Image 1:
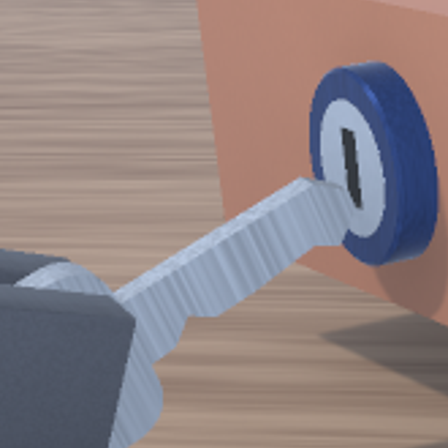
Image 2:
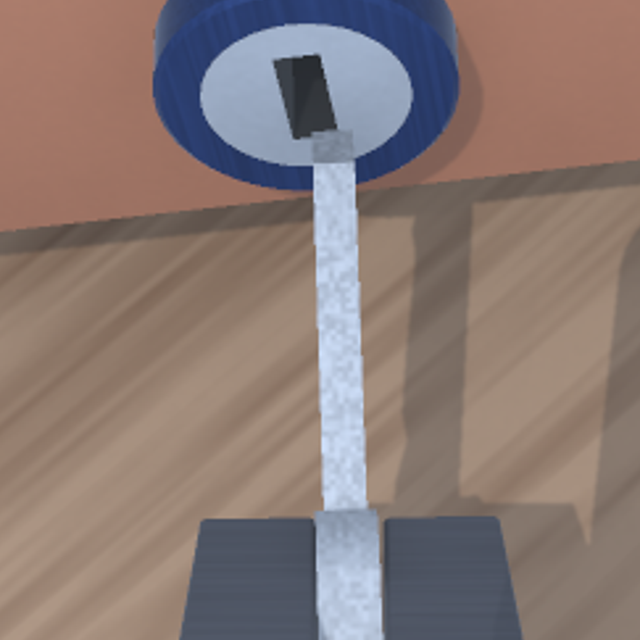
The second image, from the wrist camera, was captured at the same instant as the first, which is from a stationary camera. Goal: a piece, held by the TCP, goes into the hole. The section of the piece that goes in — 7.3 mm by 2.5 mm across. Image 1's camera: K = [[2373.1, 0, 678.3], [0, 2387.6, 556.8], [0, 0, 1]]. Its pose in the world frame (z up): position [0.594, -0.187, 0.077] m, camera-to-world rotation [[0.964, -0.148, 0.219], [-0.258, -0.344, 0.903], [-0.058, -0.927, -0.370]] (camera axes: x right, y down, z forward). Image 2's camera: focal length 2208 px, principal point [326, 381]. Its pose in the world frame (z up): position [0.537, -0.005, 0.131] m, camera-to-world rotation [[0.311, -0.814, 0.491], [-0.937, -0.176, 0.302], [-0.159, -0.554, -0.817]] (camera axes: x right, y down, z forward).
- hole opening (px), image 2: [306, 97]
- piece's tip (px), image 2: [332, 136]
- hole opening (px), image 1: [352, 168]
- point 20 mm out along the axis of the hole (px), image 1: [158, 205]

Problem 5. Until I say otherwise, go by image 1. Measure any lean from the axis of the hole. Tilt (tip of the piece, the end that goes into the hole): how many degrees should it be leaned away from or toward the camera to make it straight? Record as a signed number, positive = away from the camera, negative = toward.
7.3°

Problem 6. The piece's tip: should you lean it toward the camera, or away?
away
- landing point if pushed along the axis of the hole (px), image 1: [360, 193]

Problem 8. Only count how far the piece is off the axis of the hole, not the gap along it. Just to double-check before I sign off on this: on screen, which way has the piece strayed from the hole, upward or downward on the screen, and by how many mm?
Downward, 2.5 mm

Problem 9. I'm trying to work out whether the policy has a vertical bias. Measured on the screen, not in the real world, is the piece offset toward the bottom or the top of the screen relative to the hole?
Bottom
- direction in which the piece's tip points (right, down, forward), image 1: [0.77, -0.55, 0.31]
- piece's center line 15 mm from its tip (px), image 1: [216, 277]
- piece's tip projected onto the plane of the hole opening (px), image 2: [331, 118]
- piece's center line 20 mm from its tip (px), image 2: [342, 447]

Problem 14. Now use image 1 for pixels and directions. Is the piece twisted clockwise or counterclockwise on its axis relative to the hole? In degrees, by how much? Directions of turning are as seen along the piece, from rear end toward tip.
8.4° clockwise
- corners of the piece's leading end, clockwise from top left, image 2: [311, 131], [352, 130], [352, 141], [312, 143]

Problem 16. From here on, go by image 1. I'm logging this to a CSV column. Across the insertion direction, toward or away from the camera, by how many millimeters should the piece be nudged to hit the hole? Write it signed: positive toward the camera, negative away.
-0.7
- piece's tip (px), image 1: [346, 196]
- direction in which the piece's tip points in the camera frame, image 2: [-0.03, -0.97, 0.23]

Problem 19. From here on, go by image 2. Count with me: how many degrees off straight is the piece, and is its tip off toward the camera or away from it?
20.9 degrees, toward the camera.

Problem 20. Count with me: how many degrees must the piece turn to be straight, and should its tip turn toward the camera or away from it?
20.9 degrees, away from the camera.
